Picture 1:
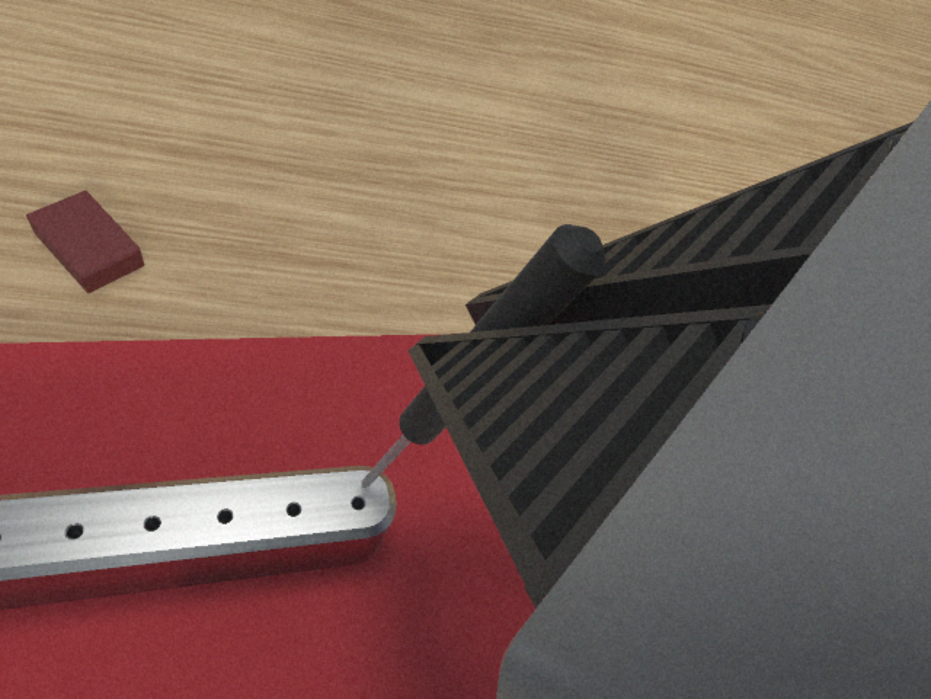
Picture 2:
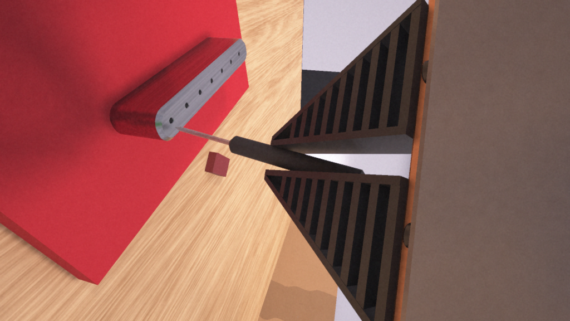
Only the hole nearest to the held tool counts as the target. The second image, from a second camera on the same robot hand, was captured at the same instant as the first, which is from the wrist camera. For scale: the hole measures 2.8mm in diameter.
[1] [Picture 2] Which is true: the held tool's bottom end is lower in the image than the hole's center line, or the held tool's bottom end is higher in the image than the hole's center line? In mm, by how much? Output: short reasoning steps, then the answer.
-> Tip at (175, 127), hole at (171, 120)
Gap along the axis ≈ 1.4 mm
Pushed straight in, it lands at (172, 127)
Its miss has a component of 6.2 px down in the image
Scale that way ≈ 2.08 px/mm
Offset = 6.2 / 2.08 = 3.0 mm
Final answer: 3.0 mm lower

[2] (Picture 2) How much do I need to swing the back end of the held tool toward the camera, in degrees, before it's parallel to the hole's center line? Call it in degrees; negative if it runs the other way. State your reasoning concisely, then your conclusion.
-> If it were straight, the held tool would be seen about 54° from end-on
It's seen about 45° from end-on
Its back end leans 54 - 45 = 9° toward the camera, so its tip points away from the camera
Final answer: -9

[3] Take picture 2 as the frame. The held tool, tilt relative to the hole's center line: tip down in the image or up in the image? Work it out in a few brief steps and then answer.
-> Tip at (175, 127)
50 mm back along its center line: (264, 153)
If it were straight, that would be at (273, 140)
The difference has a component of 12.9 px down in the image
At about 2.34 px/mm, that's 12.9 / 2.34 = 5.5 mm
Its back end leans asin(5.5 / 50) = 6° that way, so its tip points up in the image
Final answer: up

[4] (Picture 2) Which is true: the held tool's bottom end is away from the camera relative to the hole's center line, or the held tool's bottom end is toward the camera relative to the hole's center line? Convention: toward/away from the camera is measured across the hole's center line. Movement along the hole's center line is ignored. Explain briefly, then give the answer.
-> Picture 2: tip at (175, 127), hole at (171, 120)
Picture 1: tip at (361, 487), hole at (358, 503)
Let g be the gap along the axis, d the offset away from picture 2's camera, and s the offset downward in picture 2
s ≈ 3.0 mm
In picture 2 it looks 1.8 mm out along the axis: 0.8 g + 0.6 d - 0.01 s = 1.8
In picture 1 it looks -0.4 mm across the axis (right is positive): -0.96 d + 0.27 s = -0.4
Solving: g = 1.3 mm, d = 1.3 mm
Final answer: away

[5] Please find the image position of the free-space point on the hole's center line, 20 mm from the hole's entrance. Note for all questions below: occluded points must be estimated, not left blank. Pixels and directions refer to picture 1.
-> (368, 471)

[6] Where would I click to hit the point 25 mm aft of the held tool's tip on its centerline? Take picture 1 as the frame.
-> (399, 445)

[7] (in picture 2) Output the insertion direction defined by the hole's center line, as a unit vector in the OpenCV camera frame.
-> [-0.97, -0.14, 0.22]

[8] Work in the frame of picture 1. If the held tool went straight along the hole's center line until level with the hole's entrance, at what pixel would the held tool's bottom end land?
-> (361, 489)

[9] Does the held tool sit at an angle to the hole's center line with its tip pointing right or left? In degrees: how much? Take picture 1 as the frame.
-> 11° left

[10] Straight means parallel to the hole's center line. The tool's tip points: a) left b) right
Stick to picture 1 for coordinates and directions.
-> a
